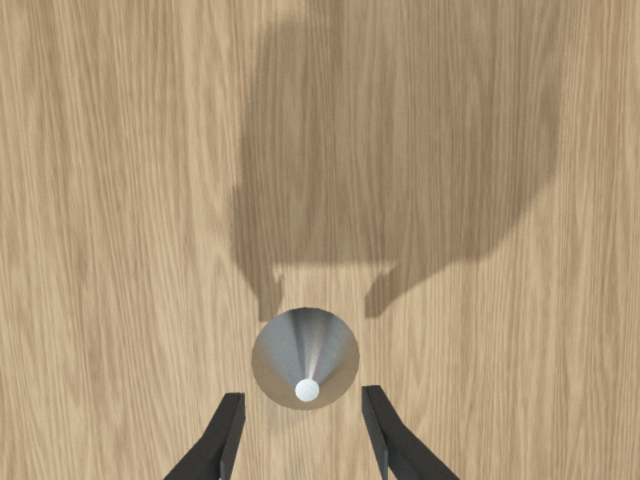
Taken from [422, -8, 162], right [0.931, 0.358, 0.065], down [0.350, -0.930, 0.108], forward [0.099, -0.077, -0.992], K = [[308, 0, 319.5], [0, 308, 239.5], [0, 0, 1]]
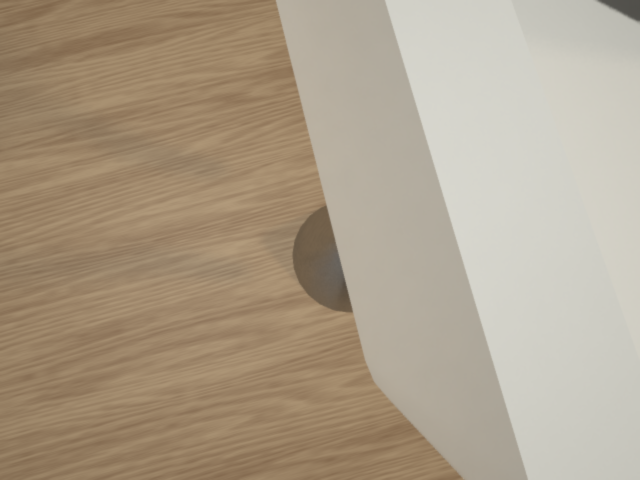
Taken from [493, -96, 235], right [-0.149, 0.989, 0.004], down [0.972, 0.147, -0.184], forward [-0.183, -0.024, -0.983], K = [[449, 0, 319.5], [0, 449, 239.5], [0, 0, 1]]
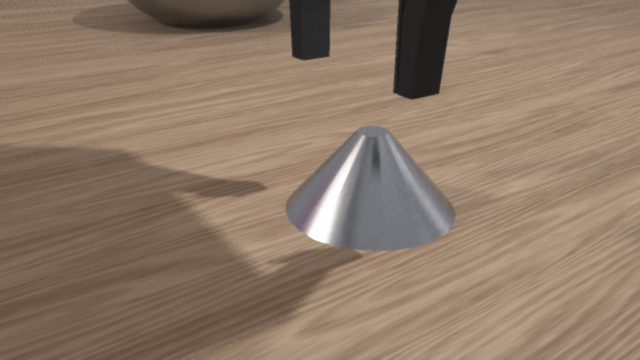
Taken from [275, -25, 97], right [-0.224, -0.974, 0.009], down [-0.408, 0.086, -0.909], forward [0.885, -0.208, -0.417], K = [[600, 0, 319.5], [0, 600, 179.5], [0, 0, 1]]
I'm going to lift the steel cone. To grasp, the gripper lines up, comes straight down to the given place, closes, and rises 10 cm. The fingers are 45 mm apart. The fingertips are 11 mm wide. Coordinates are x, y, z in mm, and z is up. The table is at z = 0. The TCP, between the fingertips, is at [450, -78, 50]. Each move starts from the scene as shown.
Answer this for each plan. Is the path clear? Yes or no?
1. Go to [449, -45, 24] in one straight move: Yes
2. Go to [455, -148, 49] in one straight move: Yes
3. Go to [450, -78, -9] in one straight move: No
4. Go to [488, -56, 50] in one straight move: Yes
